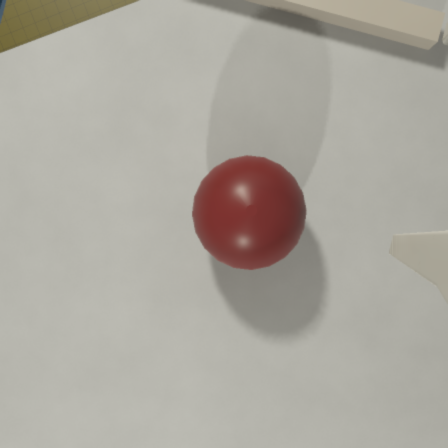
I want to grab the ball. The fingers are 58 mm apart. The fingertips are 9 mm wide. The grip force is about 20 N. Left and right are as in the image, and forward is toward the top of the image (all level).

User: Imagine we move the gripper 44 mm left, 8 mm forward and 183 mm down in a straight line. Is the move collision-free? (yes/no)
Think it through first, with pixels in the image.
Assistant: Path of the gripper's tip: (431, 142) to (252, 173)
Height above the table: 237 mm to 55 mm
After 176 mm, a finger hits the ball at (247, 223).
Answer: no
